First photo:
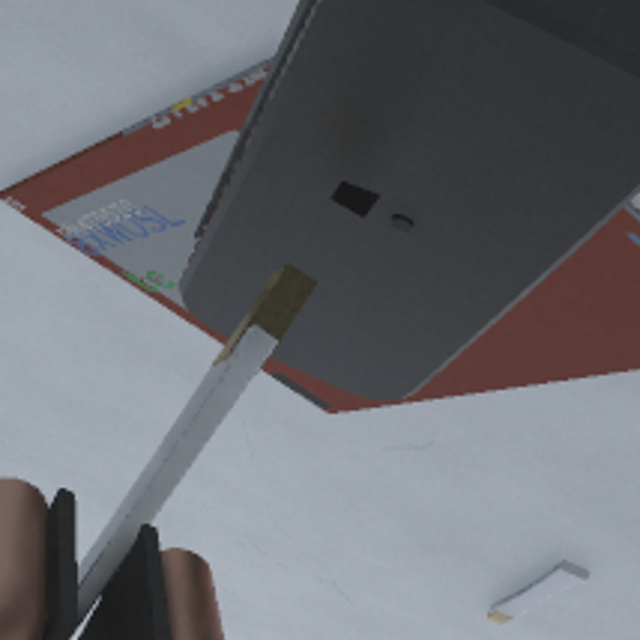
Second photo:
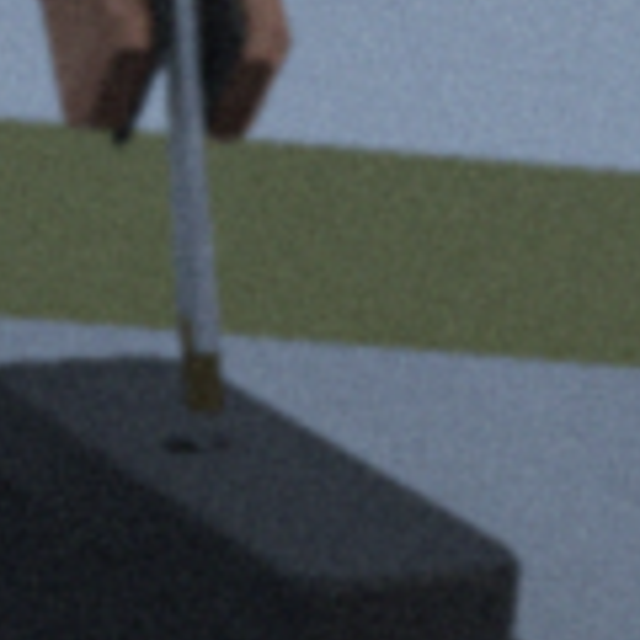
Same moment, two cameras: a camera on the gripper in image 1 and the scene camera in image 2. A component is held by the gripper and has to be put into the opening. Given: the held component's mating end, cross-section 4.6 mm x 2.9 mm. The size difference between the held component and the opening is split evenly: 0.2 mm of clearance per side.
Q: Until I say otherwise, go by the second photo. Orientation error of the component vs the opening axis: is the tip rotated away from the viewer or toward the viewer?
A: away
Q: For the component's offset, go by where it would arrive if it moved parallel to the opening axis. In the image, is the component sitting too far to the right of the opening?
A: Yes
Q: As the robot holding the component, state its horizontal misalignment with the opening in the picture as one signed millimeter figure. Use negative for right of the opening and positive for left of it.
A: -2 mm
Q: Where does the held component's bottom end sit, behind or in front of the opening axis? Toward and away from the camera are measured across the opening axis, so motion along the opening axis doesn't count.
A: in front
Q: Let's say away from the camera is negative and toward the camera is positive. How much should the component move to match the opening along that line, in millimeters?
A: -6 mm
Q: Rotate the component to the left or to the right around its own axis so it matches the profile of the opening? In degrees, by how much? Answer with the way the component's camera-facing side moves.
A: 9° right
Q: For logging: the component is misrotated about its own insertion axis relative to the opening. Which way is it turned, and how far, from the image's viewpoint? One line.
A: clockwise 9 degrees
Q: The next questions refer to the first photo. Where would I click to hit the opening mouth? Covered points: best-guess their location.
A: (354, 198)
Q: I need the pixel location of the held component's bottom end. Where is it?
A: (294, 278)
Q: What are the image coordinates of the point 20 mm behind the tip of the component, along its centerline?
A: (168, 465)
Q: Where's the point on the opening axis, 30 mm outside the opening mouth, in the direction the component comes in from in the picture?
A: (219, 521)
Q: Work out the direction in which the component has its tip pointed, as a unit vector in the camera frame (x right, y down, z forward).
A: [0.56, -0.77, 0.32]
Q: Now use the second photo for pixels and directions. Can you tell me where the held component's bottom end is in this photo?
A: (203, 407)
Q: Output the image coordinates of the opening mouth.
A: (182, 447)
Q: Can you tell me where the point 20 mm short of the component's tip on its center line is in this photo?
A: (190, 216)
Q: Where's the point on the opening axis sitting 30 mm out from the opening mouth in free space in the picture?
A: (209, 159)
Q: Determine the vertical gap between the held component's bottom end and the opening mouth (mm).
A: 6
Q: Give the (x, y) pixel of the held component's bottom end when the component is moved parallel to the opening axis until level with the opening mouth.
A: (198, 465)
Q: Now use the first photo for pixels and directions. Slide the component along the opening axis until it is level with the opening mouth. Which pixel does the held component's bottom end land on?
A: (319, 218)
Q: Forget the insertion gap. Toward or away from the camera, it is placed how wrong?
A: Too far away from the camera
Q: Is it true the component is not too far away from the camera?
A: No
